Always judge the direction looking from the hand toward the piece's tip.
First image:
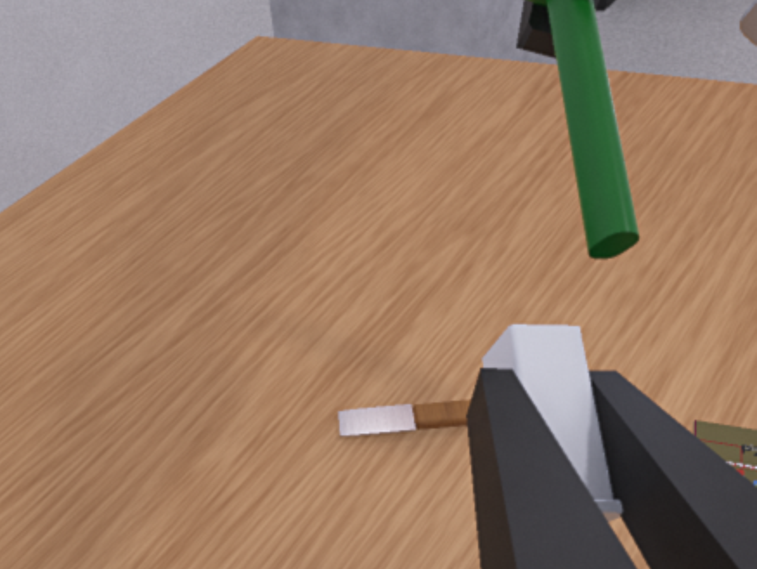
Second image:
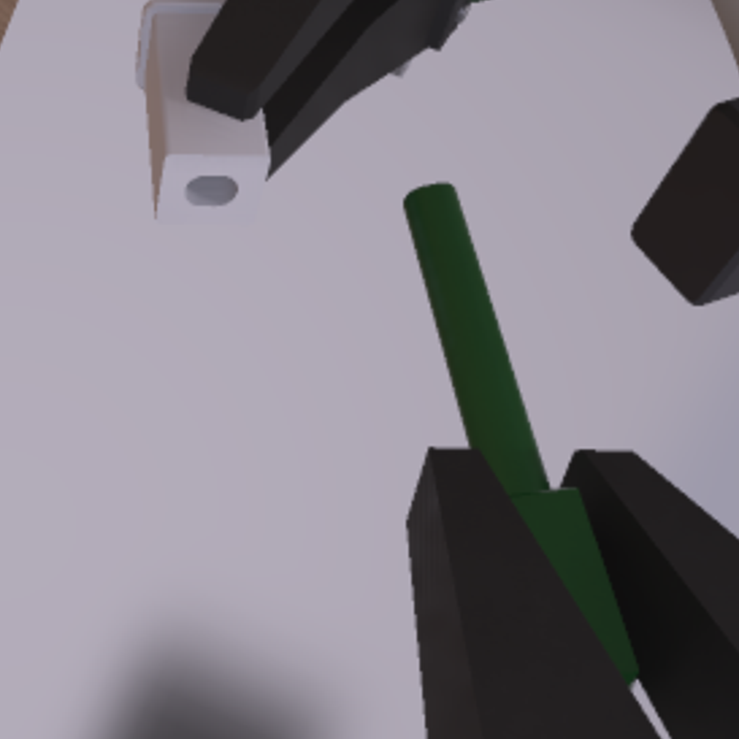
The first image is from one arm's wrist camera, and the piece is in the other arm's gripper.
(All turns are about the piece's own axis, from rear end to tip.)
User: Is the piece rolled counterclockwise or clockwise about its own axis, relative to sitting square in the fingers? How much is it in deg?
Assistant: counterclockwise, 17 deg

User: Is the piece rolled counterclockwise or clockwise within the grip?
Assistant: counterclockwise
